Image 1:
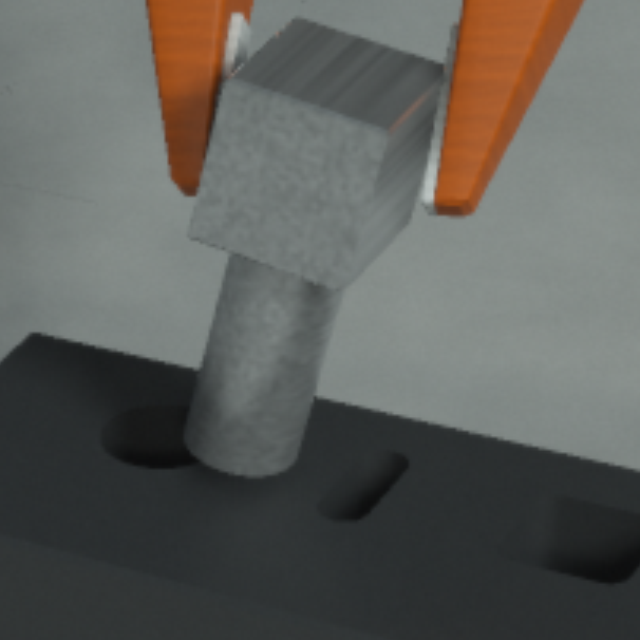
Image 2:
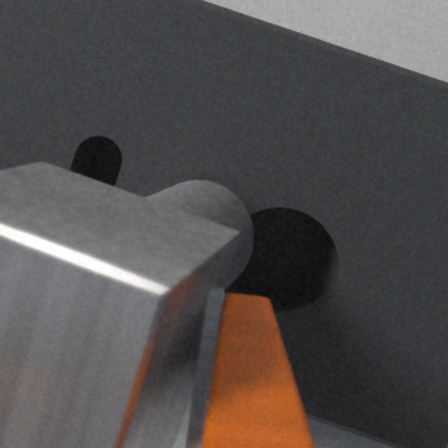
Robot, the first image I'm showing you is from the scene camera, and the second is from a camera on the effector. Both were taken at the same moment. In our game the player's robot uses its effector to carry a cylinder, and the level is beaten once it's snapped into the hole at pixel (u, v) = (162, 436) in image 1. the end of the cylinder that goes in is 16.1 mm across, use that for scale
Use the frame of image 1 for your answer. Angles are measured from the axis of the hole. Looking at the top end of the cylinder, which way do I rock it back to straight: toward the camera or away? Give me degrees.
Away from the camera, 2°

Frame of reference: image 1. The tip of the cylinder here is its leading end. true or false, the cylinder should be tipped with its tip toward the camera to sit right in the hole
true

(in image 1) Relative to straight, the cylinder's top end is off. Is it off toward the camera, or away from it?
toward

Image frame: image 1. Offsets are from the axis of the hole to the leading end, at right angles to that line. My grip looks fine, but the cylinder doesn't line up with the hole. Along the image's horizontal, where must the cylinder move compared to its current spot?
To the left of it.

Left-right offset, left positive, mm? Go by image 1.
-11 mm

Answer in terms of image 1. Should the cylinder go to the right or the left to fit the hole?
It should go to the left.

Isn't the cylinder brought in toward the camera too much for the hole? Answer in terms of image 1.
Yes

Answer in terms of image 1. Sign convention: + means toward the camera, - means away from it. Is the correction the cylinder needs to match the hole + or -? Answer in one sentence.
The correction is -.

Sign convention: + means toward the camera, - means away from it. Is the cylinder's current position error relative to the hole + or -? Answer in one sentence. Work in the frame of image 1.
The error is +.

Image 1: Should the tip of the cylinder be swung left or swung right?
It should be swung right.

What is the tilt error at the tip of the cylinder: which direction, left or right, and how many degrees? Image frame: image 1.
Left, 10°
